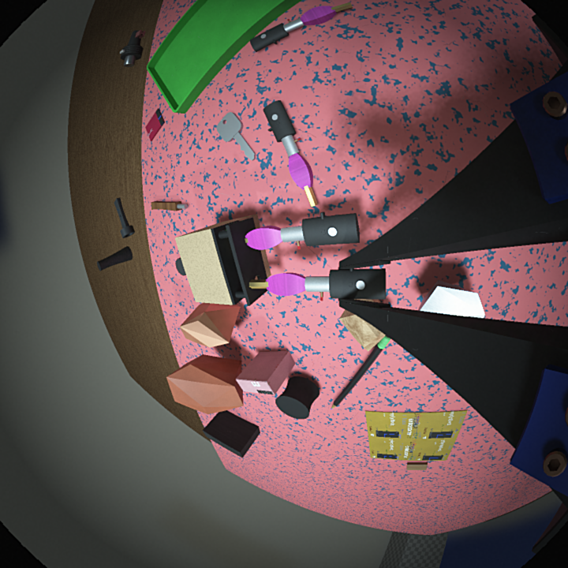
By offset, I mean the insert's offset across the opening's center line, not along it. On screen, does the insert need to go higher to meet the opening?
Yes

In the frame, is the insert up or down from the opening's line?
It's down from the line in the frame.

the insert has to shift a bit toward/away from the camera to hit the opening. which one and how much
away, 7.4 mm

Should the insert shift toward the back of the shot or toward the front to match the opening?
Toward the back

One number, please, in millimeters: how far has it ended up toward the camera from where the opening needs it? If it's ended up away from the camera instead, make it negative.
+7.4 mm
